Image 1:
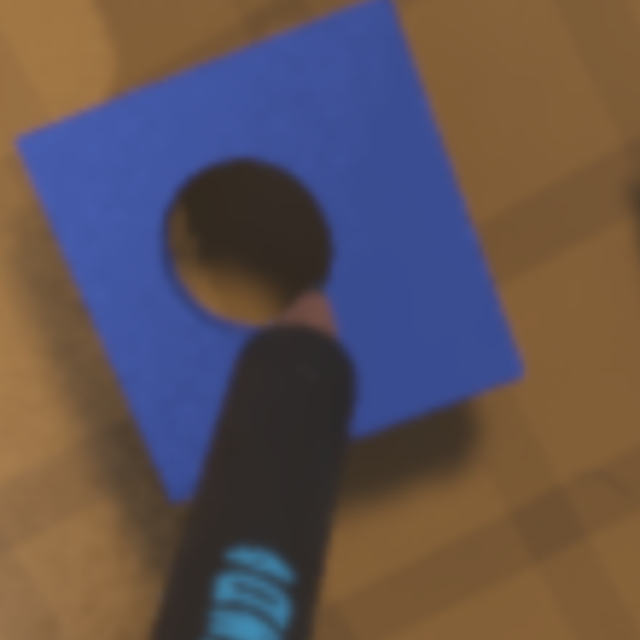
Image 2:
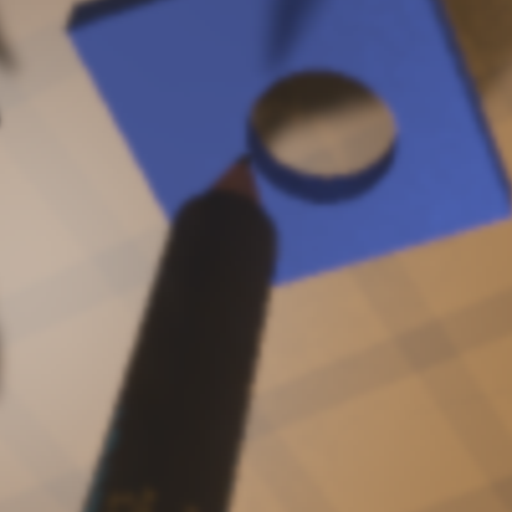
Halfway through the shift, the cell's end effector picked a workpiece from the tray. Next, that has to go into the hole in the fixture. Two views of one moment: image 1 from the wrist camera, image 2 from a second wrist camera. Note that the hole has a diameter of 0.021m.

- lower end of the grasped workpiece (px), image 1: [318, 287]
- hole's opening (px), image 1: [246, 248]
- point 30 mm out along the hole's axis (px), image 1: [214, 292]
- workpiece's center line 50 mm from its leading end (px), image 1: [272, 474]
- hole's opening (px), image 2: [321, 138]
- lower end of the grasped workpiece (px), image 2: [244, 158]
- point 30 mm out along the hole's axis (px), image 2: [306, 266]
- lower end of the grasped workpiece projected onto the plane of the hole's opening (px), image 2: [251, 119]
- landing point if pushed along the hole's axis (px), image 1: [325, 273]
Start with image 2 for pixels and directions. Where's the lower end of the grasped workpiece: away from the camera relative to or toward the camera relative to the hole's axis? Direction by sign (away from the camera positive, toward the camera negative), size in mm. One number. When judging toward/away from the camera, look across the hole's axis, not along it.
-1.1
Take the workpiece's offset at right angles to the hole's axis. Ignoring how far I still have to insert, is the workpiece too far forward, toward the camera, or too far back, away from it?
It's too far forward.
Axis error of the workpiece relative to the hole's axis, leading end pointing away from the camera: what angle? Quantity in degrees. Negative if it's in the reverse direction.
11
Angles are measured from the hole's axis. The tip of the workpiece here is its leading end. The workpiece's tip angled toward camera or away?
away
